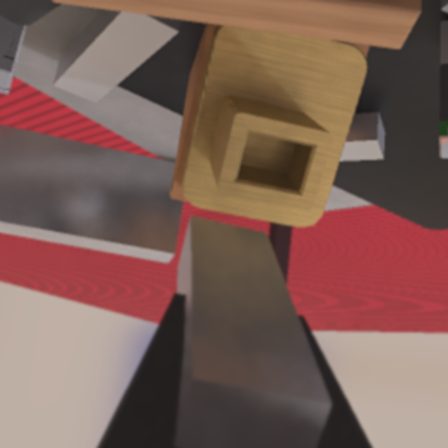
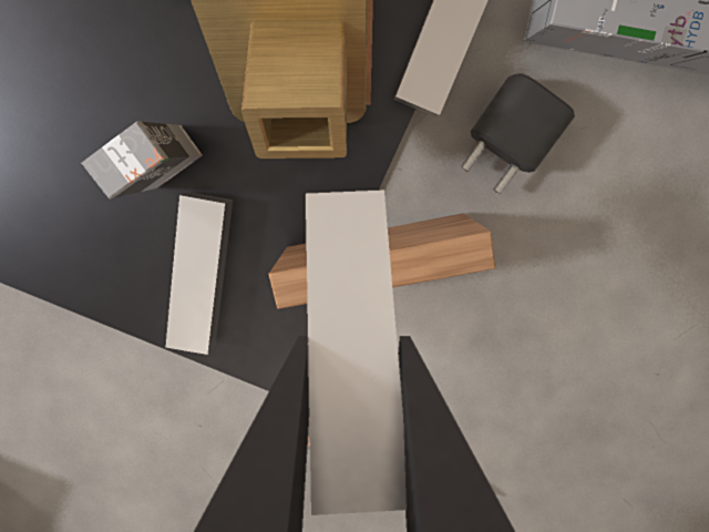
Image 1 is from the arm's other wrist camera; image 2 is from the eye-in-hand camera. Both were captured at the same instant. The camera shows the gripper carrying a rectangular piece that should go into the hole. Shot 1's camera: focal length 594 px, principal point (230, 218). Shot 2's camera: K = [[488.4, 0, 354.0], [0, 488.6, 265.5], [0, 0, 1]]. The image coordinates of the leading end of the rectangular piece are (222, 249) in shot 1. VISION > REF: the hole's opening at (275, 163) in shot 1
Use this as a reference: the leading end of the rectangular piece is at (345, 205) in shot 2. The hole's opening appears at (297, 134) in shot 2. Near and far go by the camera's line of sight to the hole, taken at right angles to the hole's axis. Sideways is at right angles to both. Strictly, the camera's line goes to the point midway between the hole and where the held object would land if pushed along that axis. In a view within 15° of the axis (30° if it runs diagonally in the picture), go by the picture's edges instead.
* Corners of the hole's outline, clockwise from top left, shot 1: (248, 132), (313, 147), (300, 192), (236, 179)
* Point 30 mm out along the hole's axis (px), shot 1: (293, 190)
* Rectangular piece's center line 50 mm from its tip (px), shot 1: (235, 339)
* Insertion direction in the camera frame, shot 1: [-0.11, -0.34, 0.93]
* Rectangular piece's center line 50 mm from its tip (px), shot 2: (354, 382)
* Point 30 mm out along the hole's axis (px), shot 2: (293, 209)
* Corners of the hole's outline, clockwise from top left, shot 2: (261, 119), (327, 119), (330, 148), (269, 149)
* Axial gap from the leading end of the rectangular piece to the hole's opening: 3.9 cm
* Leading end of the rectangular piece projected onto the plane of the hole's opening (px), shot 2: (345, 97)
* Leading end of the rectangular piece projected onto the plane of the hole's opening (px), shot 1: (211, 204)
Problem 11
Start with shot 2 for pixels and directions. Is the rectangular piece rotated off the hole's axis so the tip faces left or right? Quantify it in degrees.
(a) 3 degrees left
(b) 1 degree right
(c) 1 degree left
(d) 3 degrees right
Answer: a
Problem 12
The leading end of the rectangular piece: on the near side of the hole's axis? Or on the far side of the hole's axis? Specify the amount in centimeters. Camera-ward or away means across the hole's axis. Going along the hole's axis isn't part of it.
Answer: Near side, 2.0 cm
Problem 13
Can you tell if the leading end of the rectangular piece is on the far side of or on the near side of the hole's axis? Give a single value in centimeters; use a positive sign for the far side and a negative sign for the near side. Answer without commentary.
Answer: -2.0
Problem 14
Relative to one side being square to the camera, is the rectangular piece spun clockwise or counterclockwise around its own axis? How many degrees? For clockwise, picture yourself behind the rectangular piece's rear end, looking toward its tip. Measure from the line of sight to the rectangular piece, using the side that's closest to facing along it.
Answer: 0 degrees
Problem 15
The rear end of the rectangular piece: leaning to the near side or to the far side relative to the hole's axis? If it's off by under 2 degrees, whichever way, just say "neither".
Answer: neither
